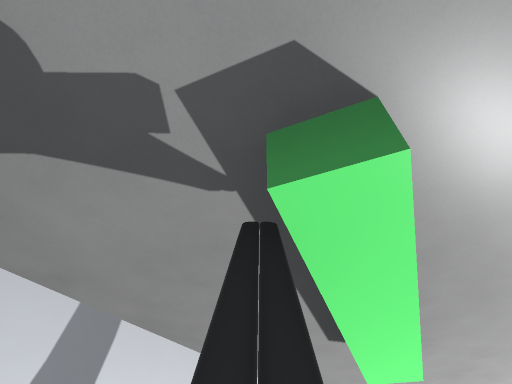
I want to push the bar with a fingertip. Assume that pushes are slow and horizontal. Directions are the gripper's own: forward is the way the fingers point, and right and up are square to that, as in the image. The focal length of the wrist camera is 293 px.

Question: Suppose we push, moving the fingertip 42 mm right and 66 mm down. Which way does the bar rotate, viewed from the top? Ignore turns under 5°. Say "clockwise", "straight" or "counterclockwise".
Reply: straight

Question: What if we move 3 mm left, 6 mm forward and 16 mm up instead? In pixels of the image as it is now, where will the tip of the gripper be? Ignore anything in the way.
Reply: (250, 179)

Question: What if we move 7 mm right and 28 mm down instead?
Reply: (274, 268)

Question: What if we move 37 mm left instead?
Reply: (158, 224)

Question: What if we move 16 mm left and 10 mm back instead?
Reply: (212, 247)

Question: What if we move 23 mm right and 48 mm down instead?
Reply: (306, 292)
